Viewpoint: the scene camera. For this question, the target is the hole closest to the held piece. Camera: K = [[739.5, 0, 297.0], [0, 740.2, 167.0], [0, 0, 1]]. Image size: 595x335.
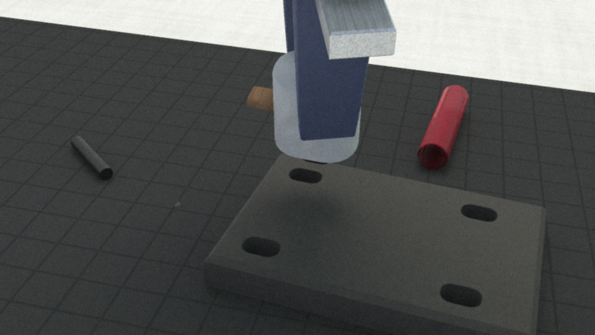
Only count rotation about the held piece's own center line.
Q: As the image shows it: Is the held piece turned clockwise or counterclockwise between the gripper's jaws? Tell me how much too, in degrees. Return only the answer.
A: clockwise, 22°
